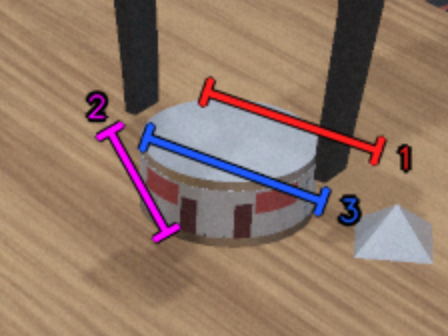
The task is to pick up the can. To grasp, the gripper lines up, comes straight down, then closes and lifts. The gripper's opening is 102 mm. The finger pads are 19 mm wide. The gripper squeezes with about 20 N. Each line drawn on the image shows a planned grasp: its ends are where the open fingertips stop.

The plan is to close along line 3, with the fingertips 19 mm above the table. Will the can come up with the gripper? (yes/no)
yes
